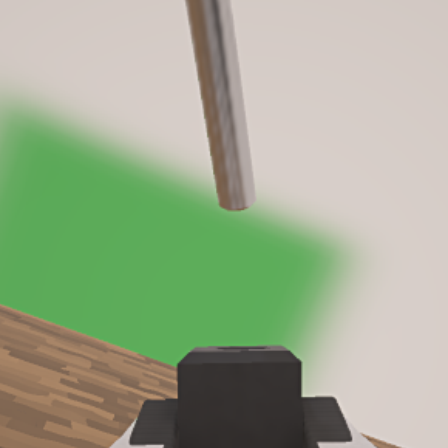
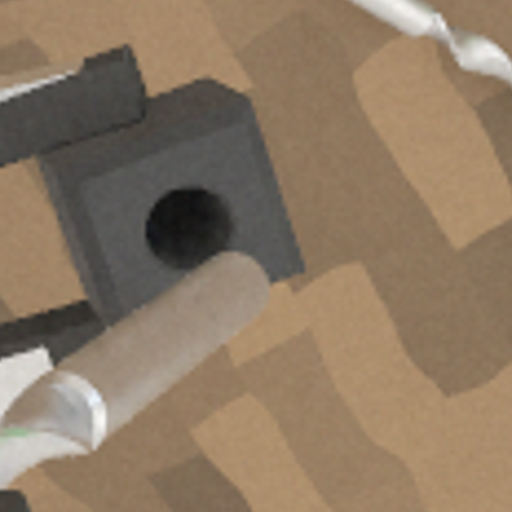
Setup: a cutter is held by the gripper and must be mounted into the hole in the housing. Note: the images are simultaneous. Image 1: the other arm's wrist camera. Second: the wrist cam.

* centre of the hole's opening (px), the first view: (242,348)
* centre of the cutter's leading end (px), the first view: (237,204)
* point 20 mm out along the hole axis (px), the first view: (241,248)
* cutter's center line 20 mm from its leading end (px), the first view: (222,100)
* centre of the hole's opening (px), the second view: (189,229)
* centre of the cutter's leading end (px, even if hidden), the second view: (236,285)
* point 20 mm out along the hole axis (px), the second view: (229,267)
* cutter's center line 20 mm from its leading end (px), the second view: (158,344)
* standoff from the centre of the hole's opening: 28 mm
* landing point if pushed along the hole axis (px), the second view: (177,229)
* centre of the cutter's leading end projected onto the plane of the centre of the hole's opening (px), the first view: (240,348)

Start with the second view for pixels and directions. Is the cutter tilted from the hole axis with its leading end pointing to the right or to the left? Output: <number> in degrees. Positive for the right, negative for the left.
33.7

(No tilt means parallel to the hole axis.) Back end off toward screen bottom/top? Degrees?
Toward screen bottom, 5.0°

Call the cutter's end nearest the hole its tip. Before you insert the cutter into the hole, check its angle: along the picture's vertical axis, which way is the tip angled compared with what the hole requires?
Up
